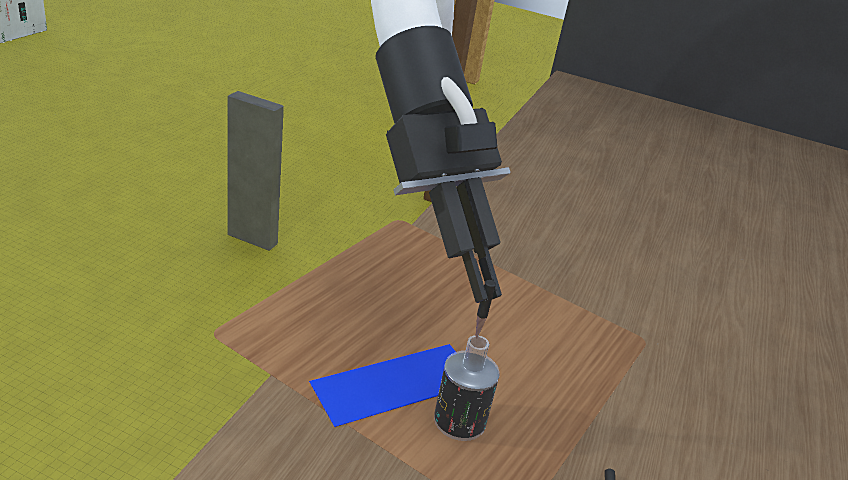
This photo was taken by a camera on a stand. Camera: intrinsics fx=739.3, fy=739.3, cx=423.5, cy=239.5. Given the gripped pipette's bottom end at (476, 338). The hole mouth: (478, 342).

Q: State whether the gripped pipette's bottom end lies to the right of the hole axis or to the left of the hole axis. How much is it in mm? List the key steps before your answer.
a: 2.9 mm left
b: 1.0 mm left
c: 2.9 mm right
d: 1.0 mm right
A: Tip at (476, 338), hole at (478, 342)
Gap along the axis ≈ 1.8 mm
Pushed straight in, it lands at (476, 339)
Its miss has a component of 3.2 px to the left
Scale that way ≈ 1.11 px/mm
Offset = 3.2 / 1.11 = 2.9 mm
Final answer: a
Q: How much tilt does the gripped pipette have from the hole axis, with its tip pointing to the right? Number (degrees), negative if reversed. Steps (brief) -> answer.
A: Tip at (476, 338)
50 mm back along its center line: (487, 294)
If it were straight, that would be at (486, 294)
The difference has a component of 0.8 px to the right
At about 1.15 px/mm, that's 0.8 / 1.15 = 0.7 mm
Its rear end leans asin(0.7 / 50) = 1° that way, so its tip points to the left
Final answer: -1
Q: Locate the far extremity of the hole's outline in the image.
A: (479, 337)
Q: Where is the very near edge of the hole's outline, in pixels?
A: (477, 347)
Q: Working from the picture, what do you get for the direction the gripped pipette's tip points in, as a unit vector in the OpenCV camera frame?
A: [-0.16, 0.84, 0.53]
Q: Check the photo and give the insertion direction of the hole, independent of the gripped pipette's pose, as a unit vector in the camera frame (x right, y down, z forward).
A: [-0.14, 0.83, 0.53]
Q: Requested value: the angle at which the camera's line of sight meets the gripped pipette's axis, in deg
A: 52°
